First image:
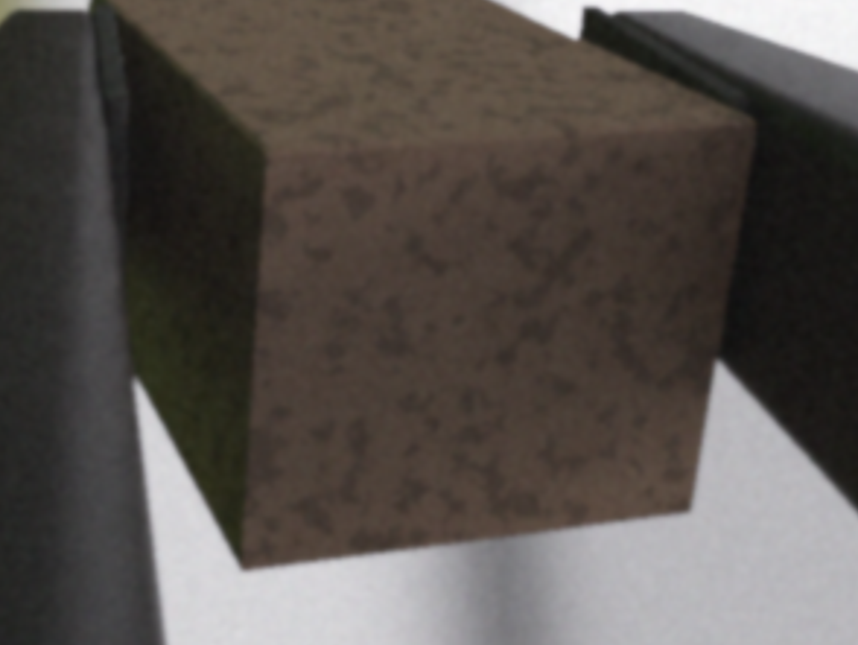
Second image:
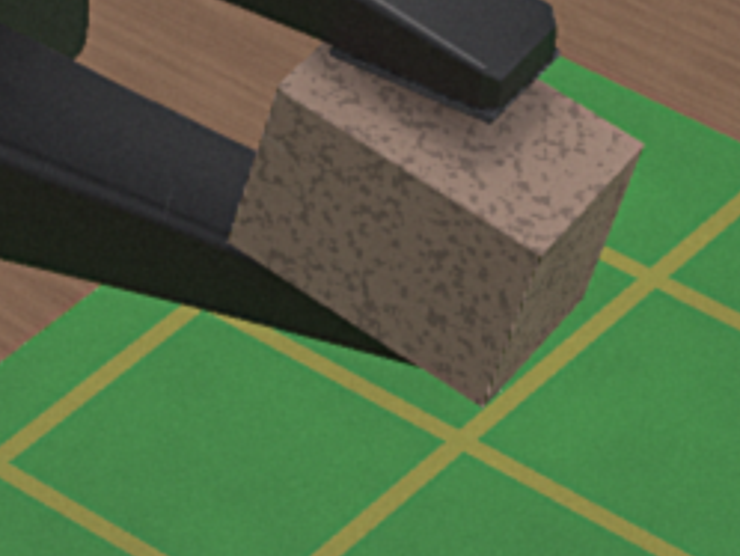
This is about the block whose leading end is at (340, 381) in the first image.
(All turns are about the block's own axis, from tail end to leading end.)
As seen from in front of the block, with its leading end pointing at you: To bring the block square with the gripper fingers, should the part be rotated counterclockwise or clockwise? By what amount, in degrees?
counterclockwise, 12.5 degrees

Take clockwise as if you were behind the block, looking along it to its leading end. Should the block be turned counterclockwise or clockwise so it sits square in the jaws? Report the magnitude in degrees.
clockwise, 12.5 degrees

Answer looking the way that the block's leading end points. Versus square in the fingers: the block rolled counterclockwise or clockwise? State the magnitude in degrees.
counterclockwise, 12.5 degrees

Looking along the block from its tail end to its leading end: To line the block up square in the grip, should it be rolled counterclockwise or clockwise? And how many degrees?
clockwise, 12.5 degrees
